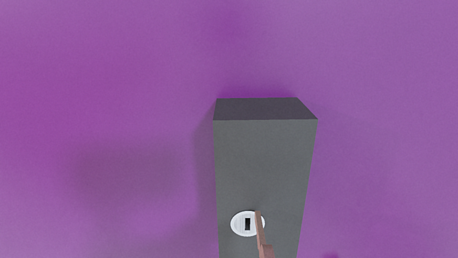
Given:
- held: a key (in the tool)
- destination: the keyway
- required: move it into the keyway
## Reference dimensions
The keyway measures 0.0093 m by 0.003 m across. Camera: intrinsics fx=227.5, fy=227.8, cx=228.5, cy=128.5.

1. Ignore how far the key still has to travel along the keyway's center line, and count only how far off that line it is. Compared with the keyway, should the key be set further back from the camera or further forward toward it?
Further back
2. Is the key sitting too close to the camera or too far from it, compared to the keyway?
Too close
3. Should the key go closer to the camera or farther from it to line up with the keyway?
Farther
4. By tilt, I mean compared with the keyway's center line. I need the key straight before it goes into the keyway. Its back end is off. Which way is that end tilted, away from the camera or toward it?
Toward the camera.
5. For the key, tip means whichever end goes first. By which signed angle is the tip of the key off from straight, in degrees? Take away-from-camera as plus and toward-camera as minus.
+7.8°
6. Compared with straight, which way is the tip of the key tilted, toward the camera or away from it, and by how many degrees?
Away from the camera, 7.8°
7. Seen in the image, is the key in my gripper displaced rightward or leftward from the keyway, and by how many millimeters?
Rightward, 5.5 mm
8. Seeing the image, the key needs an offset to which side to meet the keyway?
The left
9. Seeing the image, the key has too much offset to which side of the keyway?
The right
